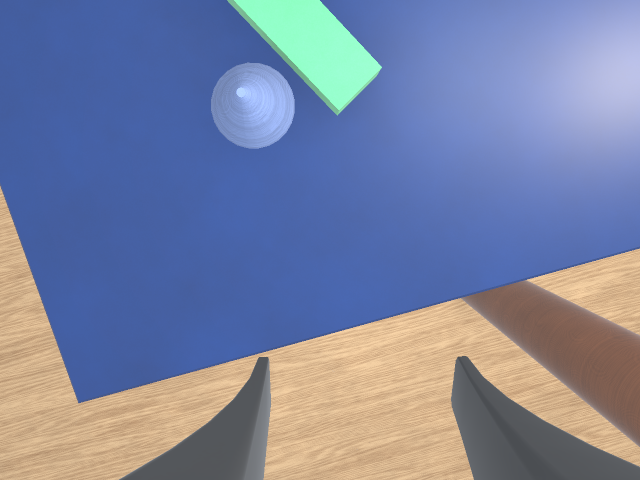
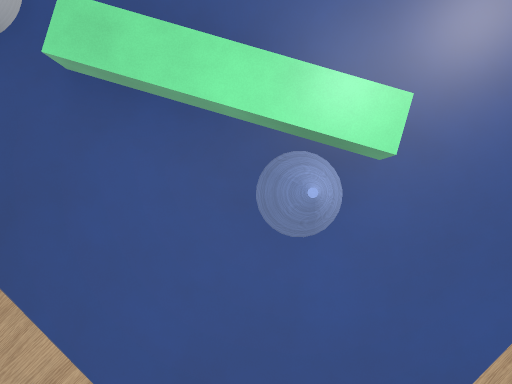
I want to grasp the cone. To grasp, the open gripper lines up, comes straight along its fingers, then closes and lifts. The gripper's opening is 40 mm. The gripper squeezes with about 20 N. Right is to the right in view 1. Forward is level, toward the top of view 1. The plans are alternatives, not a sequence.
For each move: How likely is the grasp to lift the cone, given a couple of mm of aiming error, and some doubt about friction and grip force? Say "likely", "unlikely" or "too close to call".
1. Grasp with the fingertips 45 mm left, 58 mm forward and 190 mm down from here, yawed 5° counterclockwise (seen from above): unlikely
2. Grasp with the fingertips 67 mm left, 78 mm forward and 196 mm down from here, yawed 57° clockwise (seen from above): unlikely
